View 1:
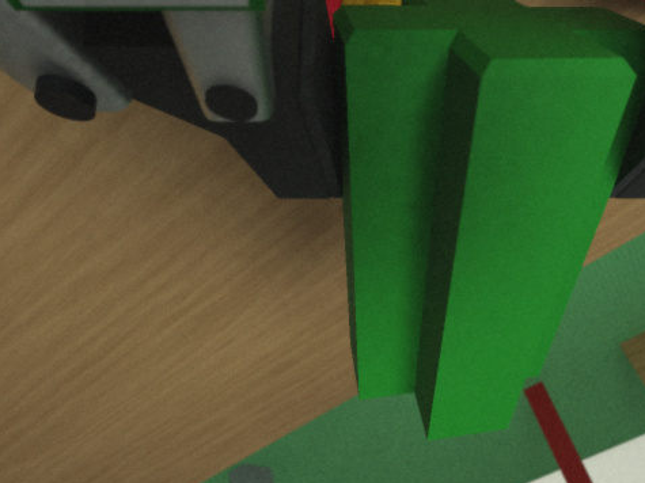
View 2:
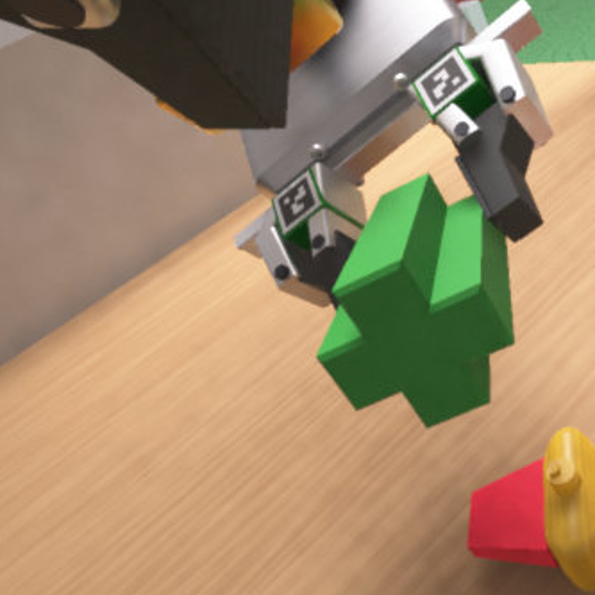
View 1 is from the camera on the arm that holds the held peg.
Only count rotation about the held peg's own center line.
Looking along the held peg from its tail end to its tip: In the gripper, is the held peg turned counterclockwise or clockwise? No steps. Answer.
counterclockwise
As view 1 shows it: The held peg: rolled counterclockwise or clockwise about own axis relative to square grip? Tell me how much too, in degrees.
counterclockwise, 11°
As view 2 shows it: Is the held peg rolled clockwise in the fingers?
yes
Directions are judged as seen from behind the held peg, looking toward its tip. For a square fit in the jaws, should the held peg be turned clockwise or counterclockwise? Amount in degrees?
clockwise, 11°
